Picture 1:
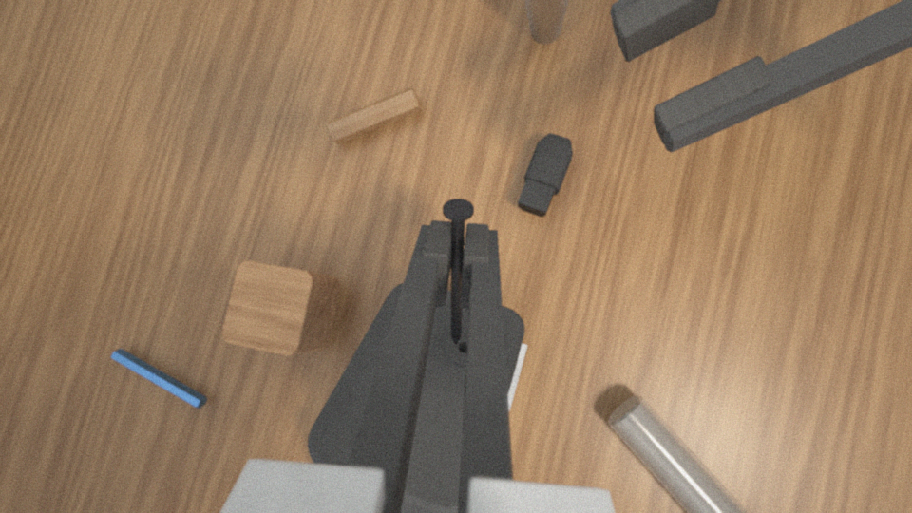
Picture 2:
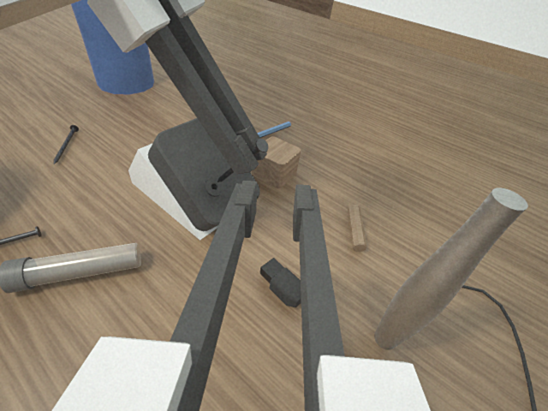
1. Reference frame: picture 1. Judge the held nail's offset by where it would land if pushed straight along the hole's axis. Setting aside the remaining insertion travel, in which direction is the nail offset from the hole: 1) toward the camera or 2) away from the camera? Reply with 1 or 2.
1

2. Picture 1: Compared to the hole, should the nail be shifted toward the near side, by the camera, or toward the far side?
Toward the far side, 0.9 mm.

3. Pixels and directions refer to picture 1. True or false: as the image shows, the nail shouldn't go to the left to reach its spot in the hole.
True

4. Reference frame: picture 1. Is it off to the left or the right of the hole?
left

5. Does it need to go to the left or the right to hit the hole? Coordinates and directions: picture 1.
right
